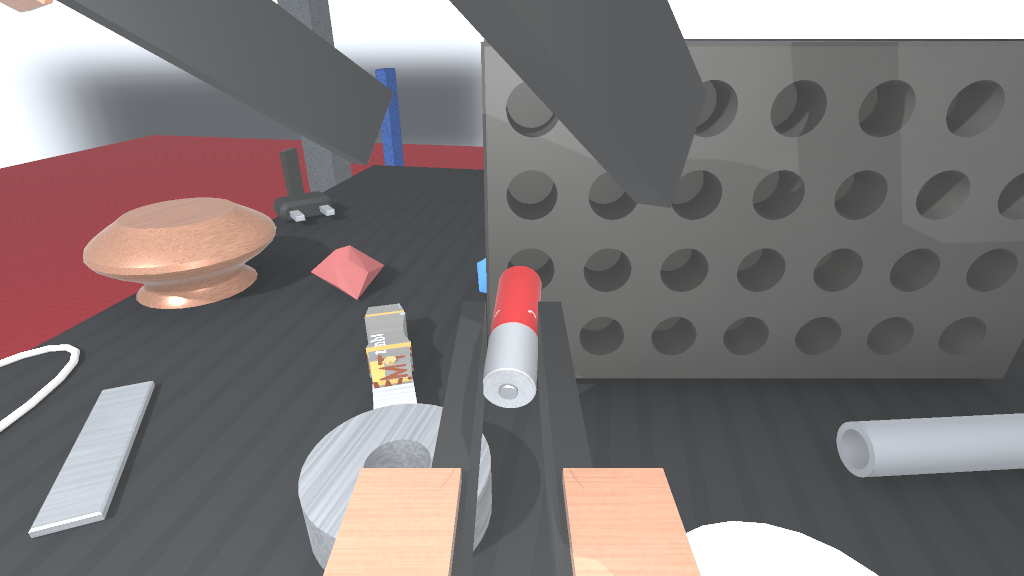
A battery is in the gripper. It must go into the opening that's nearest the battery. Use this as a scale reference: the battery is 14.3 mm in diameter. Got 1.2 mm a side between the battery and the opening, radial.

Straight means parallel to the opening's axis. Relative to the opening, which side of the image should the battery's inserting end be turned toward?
Left

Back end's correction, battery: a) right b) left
a

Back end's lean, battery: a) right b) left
b

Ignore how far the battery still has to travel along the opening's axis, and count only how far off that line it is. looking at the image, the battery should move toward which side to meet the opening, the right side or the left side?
the right side

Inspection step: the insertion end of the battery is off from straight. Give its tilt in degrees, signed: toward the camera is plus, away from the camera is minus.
8°

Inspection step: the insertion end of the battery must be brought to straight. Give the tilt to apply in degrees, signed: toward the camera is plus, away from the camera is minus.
-8°
